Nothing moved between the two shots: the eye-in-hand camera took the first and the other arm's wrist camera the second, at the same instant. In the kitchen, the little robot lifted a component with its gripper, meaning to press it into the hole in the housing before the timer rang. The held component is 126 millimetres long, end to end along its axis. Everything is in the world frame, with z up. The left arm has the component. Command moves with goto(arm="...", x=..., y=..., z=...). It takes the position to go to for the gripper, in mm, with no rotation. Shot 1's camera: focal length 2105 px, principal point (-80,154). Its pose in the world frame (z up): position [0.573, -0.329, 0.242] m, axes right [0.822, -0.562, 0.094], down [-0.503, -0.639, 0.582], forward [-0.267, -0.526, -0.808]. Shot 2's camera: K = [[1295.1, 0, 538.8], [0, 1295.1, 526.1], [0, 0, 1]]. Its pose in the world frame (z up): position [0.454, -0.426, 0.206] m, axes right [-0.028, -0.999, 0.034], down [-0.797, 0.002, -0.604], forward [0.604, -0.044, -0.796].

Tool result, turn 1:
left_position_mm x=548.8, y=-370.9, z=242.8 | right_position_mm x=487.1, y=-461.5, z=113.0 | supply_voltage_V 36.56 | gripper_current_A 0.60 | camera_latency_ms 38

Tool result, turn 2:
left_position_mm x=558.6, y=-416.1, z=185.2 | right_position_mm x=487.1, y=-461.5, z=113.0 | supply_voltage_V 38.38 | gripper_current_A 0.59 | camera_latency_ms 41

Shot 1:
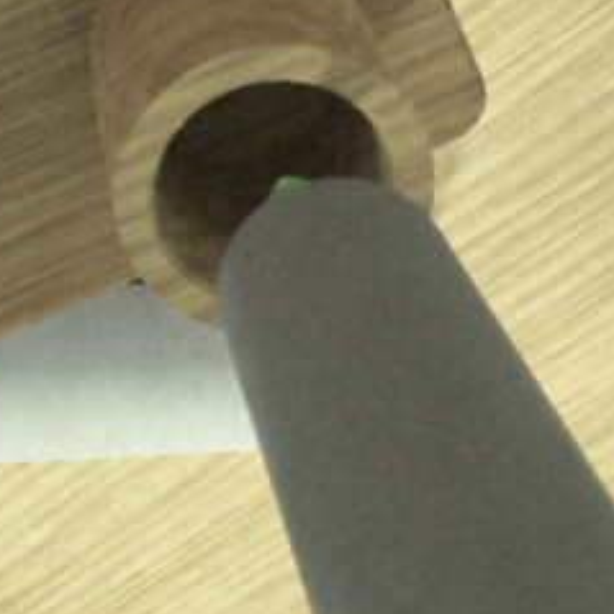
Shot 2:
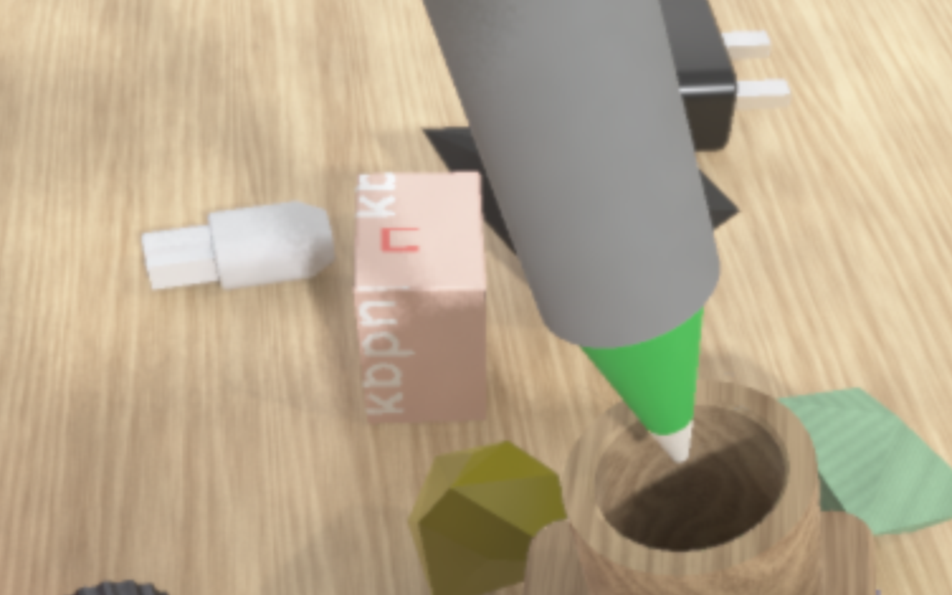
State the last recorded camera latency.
41 ms
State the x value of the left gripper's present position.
558.6
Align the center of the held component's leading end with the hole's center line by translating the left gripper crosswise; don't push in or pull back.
goto(arm="left", x=557.1, y=-416.6, z=185.4)
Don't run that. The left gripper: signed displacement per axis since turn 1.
x=9.8, y=-45.2, z=-57.6
